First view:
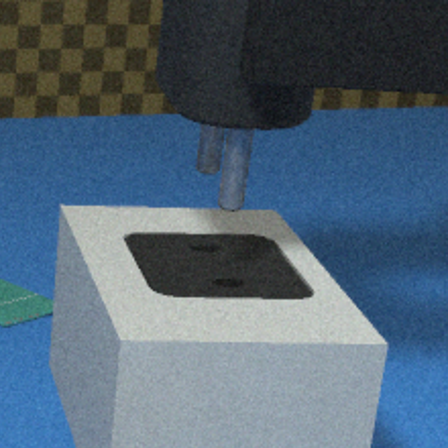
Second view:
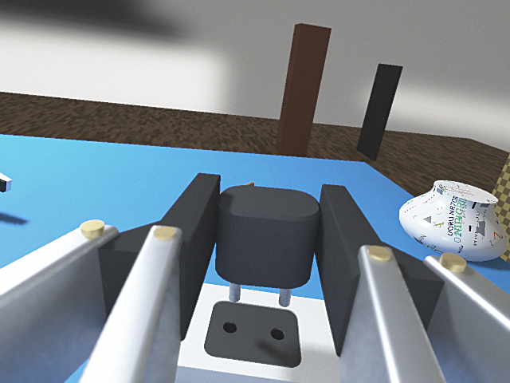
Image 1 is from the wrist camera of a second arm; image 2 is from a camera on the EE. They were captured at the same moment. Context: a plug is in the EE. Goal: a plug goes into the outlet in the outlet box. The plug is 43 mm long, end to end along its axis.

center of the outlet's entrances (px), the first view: [215, 263]
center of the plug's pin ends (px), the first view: [218, 189]
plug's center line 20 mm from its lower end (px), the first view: [233, 76]
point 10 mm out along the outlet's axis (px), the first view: [221, 209]
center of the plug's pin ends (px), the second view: [259, 301]
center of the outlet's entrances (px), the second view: [254, 330]
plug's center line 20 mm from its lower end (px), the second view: [263, 257]
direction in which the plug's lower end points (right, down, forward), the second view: [-0.08, 0.92, 0.39]
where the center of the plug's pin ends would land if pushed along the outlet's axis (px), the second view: [254, 328]
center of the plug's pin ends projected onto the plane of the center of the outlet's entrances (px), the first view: [209, 263]
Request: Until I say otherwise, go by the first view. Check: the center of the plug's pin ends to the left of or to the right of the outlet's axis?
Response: left
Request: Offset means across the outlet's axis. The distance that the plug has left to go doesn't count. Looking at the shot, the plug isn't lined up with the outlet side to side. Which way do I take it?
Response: Right
